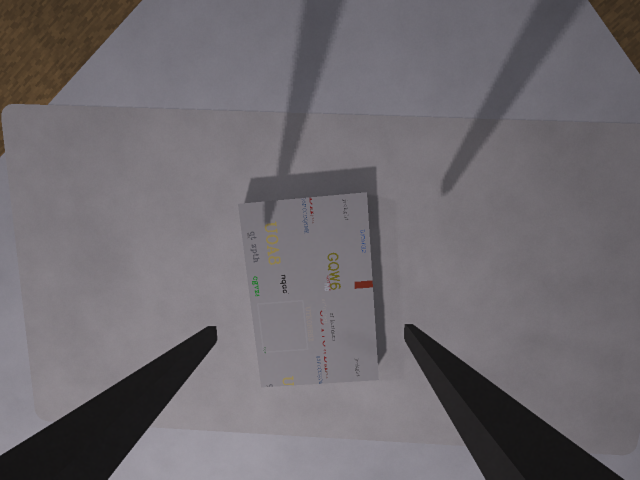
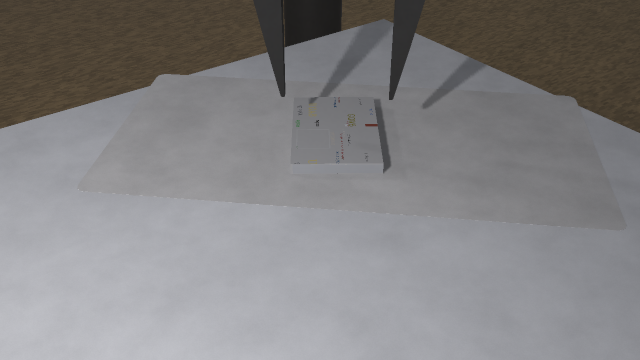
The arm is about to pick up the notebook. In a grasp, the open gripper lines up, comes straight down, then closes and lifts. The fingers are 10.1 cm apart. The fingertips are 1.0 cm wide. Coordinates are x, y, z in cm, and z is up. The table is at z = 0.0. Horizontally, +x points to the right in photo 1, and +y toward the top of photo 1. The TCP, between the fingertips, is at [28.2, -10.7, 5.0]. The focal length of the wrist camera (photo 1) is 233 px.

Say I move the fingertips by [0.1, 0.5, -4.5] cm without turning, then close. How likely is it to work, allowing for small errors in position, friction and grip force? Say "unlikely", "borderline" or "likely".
likely
